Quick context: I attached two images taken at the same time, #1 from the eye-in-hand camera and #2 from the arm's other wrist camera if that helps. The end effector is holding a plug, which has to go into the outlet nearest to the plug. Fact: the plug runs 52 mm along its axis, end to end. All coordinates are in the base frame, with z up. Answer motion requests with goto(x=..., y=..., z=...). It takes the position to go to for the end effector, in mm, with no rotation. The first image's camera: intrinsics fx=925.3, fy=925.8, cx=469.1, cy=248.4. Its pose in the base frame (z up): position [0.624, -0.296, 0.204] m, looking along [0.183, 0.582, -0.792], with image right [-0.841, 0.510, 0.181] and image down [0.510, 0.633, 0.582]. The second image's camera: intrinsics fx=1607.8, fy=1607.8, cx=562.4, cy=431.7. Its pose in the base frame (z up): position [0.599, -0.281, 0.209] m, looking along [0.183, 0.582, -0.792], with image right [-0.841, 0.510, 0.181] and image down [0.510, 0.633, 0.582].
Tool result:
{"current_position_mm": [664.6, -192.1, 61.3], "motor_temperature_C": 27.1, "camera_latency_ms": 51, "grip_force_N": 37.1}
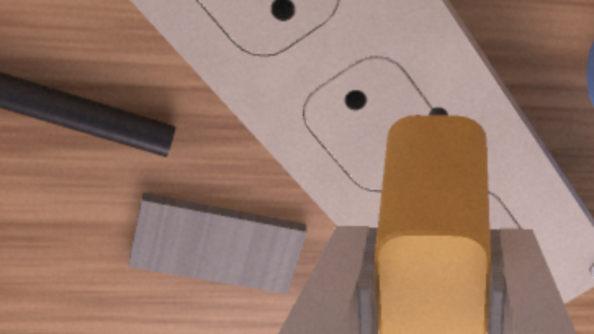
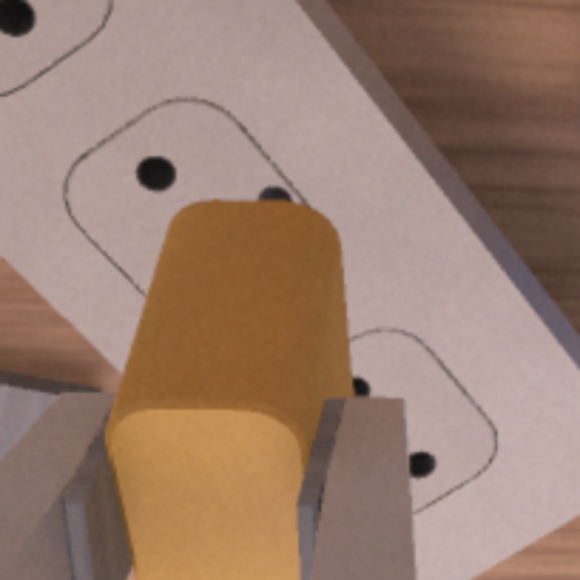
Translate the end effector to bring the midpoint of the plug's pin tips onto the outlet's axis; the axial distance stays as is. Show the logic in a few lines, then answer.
Now at [664.6, -192.1, 61.3]
Move by [13.7, 0.0, 0.0]
x: 664.6 + 13.7 = 678.3
y: -192.1 + 0.0 = -192.1
z: 61.3 + 0.0 = 61.3
So: goto(x=678.3, y=-192.1, z=61.3)

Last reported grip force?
37.1 N
